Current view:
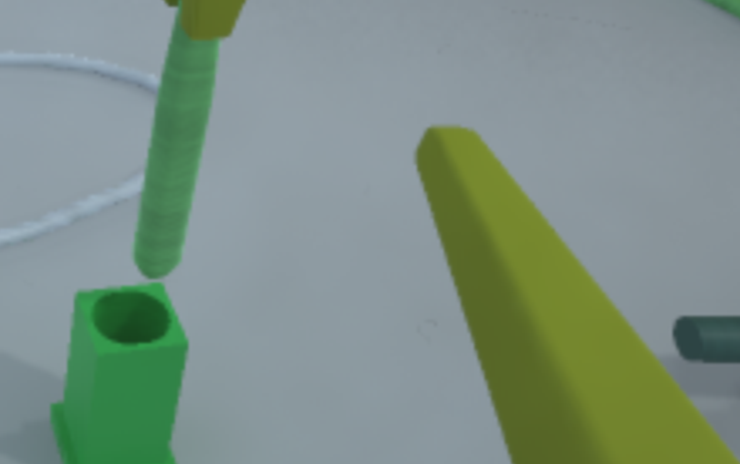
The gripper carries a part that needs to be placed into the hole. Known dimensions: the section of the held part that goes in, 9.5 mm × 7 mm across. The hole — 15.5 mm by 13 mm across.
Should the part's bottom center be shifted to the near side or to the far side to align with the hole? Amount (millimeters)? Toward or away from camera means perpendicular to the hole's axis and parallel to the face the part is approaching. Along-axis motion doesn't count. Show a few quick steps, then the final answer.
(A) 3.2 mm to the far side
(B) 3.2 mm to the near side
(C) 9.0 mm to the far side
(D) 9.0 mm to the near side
Bottom at x=154, y=269, hole at x=130, y=317
Gap along the axis ≈ 10.5 mm
Pushed straight in, it lands at x=148, y=308
Its miss has a component of 12.3 px to the far side
Scale that way ≈ 3.86 px/mm
Offset = 12.3 / 3.86 = 3.2 mm
Final answer: B
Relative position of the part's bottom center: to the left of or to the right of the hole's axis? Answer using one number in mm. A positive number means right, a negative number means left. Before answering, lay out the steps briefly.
Bottom at x=154, y=269, hole at x=130, y=317
Gap along the axis ≈ 10.5 mm
Pushed straight in, it lands at x=148, y=308
Its miss has a component of 15.8 px right
Scale that way ≈ 5.22 px/mm
Offset = 15.8 / 5.22 = 3.0 mm
Final answer: 3.0
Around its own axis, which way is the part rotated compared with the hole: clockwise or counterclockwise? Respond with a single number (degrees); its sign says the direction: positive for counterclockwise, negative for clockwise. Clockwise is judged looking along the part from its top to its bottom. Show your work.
Across its bottom, its midline runs from x=140, y=271 to x=168, y=268
Matched to the hole, that would run from x=140, y=271 to x=168, y=268
So it's rolled about 0°
Final answer: 0
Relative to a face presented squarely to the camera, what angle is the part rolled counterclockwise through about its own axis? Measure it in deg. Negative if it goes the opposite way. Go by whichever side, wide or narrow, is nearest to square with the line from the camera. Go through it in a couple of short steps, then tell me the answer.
Across its bottom, its midline runs from x=140, y=271 to x=168, y=268
Square to the camera, that would run from x=139, y=266 to x=168, y=273
So it's rolled about 26° counterclockwise
Final answer: 26
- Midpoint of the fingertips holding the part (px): x=191, y=16
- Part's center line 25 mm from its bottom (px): x=170, y=176
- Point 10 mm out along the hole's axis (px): x=136, y=280
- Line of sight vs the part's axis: 42°
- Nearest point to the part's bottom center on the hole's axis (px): x=136, y=278
